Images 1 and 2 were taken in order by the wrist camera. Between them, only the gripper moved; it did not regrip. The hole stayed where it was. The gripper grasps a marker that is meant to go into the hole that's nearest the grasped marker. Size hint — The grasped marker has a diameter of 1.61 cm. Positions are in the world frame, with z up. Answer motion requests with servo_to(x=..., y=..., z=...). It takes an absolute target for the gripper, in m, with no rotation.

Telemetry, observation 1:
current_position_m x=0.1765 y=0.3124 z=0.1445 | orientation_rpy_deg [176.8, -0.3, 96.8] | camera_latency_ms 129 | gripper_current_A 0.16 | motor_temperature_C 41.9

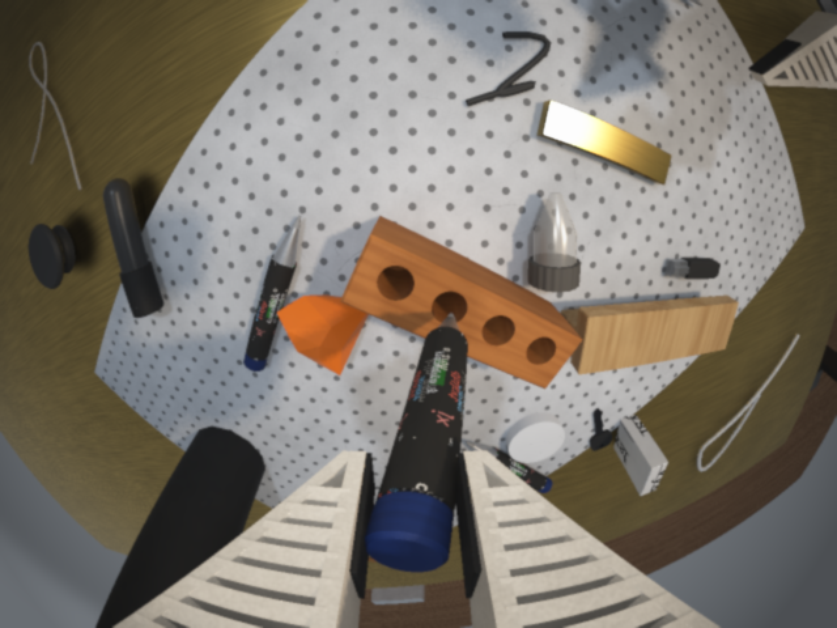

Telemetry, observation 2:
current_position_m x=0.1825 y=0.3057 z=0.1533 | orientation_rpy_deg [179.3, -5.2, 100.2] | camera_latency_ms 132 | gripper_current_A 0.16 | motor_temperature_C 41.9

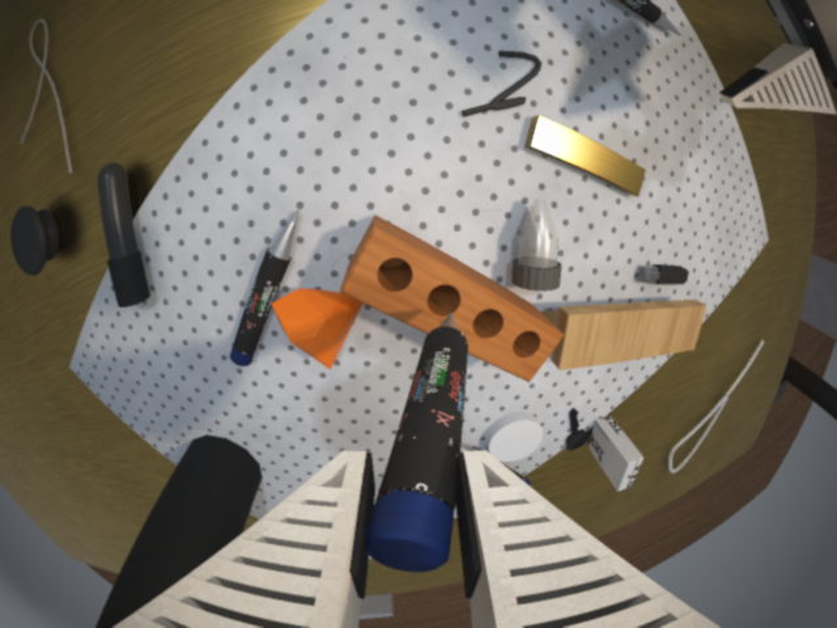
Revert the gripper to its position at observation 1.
servo_to(x=0.1765, y=0.3124, z=0.1445)
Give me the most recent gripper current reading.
0.16 A
